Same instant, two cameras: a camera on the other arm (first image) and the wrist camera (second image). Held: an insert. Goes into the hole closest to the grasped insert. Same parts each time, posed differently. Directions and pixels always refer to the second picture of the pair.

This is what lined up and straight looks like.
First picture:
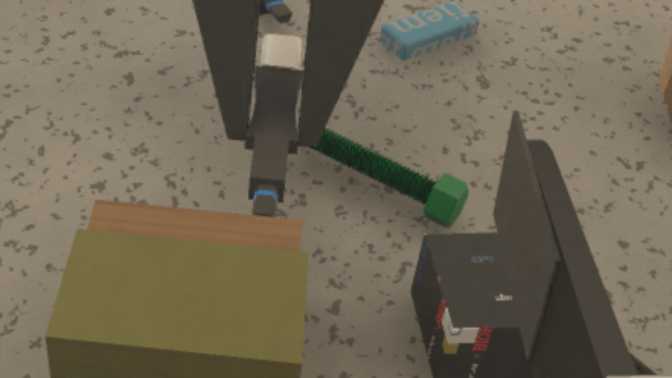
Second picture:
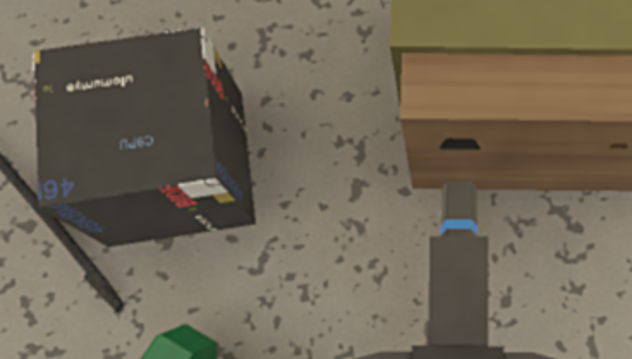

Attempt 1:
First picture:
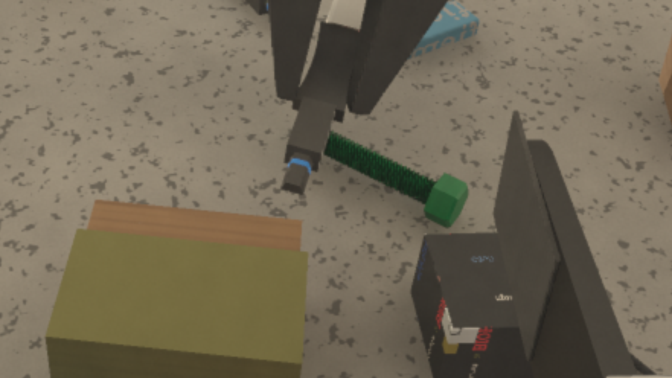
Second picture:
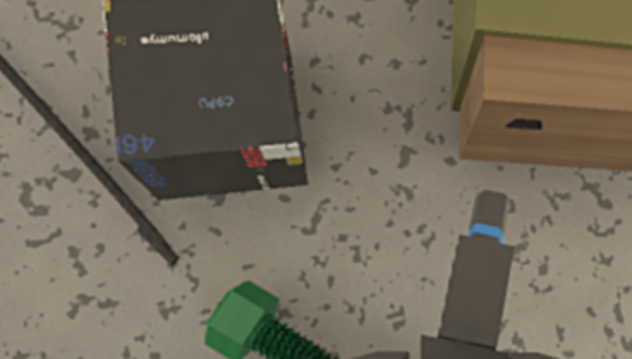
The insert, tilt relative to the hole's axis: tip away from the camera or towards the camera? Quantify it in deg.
Away, 11°

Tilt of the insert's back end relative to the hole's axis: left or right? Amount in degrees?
Left, 9°

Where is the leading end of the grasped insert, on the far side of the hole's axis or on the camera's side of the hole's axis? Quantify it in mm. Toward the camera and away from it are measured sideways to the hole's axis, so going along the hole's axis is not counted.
Camera's side, 5.3 mm

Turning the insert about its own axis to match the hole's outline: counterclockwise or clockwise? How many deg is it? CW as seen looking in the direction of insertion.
Clockwise, 3°
